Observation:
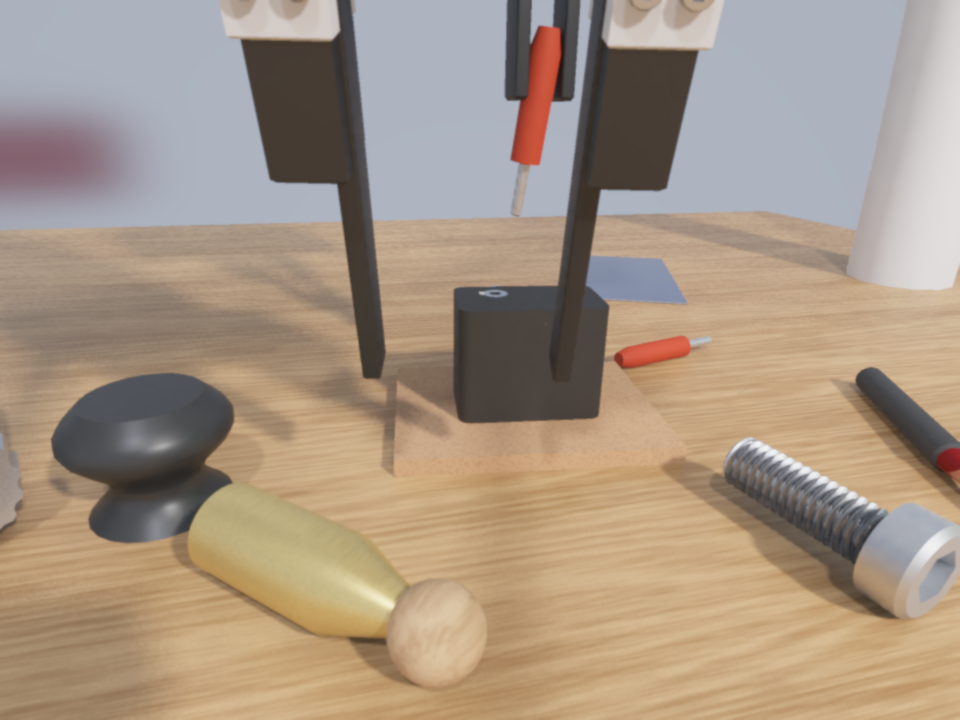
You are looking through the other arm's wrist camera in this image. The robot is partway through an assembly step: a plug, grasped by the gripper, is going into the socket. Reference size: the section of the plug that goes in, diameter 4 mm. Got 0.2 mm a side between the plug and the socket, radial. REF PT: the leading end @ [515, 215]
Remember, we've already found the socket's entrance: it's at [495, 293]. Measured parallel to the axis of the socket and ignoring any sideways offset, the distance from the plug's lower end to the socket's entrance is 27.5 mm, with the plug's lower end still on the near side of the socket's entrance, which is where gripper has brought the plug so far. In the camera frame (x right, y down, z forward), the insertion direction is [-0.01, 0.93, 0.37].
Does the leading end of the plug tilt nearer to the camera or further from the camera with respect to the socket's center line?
further

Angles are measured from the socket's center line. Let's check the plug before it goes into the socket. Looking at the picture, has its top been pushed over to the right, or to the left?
Right

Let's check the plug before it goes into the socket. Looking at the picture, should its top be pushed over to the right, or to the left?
Left

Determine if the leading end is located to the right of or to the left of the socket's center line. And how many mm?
right, 6.4 mm

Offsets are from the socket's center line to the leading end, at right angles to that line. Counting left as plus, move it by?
6.4 mm
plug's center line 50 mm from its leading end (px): [543, 56]
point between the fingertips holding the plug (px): [538, 101]
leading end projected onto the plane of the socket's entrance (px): [512, 291]
